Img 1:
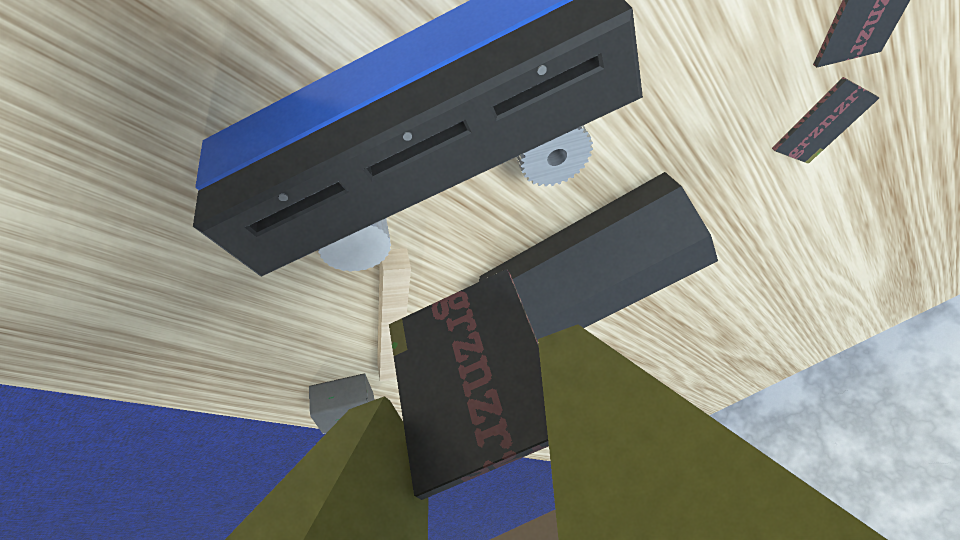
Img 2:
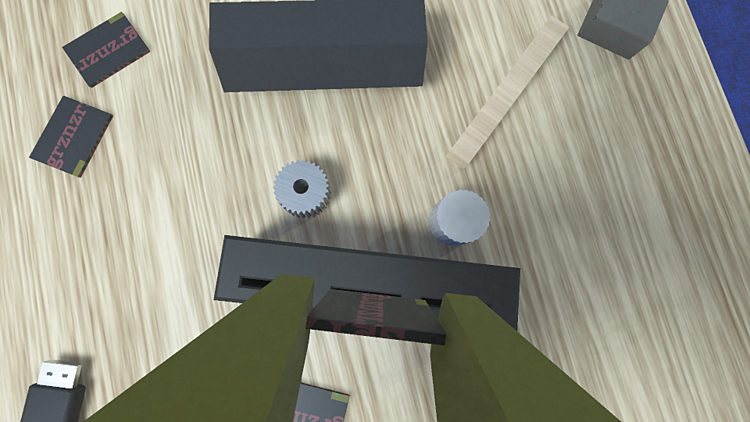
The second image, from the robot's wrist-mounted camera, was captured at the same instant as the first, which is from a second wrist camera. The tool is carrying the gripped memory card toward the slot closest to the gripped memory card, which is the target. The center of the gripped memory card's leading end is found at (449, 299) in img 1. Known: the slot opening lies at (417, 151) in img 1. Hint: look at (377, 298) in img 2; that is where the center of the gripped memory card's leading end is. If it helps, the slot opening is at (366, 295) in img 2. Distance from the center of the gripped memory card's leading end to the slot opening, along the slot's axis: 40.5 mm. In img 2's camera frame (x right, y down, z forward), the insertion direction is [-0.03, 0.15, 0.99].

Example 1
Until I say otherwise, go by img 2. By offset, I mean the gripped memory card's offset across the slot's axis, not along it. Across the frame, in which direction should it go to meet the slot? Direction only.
left

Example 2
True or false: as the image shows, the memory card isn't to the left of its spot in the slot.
True

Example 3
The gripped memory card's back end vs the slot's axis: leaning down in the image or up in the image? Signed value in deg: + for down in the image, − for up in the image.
+5.8

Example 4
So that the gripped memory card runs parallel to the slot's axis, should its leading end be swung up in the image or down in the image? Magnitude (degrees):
5.8° down

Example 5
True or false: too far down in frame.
False

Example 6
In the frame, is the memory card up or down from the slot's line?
It's up from the line in the frame.

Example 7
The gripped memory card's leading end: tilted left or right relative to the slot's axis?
right

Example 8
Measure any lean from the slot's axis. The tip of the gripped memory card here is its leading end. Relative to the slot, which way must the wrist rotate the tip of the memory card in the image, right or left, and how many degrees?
Left, 2.8 degrees
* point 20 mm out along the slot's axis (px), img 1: (433, 211)
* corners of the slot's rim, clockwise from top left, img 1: (366, 170), (463, 122), (468, 132), (372, 178)
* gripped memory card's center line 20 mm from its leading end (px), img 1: (474, 392)
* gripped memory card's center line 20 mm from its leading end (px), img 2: (376, 315)
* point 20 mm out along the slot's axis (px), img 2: (367, 299)
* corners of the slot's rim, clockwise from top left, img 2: (332, 287), (401, 295), (400, 303), (331, 295)
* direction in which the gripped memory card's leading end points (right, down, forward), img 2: [0.02, 0.05, 1.00]
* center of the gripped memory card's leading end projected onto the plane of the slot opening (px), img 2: (372, 290)
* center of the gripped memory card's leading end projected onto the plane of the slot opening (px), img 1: (413, 160)

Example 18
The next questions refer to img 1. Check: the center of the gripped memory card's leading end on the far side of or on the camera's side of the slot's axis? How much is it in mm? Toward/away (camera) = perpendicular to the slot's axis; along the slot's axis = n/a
2 mm to the far side

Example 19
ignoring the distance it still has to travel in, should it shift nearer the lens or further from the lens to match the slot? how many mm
nearer the lens, 2 mm
